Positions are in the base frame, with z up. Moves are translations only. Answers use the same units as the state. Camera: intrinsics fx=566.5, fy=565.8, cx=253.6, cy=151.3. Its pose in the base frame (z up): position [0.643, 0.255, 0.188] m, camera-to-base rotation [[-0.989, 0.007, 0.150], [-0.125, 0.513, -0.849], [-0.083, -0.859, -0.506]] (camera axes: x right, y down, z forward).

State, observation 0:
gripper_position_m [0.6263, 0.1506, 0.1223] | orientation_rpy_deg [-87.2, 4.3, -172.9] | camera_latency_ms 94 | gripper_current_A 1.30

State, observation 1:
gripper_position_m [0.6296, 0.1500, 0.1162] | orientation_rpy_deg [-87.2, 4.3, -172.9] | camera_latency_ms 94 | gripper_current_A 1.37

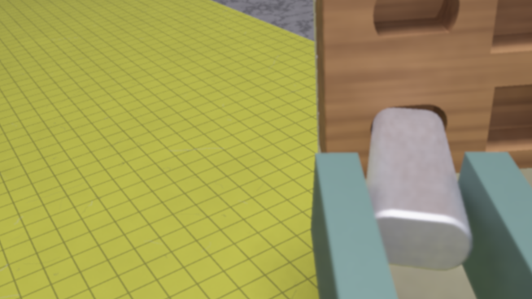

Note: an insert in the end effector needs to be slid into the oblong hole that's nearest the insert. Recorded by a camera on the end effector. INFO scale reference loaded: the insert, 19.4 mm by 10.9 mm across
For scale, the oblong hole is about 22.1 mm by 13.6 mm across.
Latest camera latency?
94 ms

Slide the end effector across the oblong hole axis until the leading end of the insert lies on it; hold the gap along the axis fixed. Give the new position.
[0.6286, 0.1499, 0.1149]
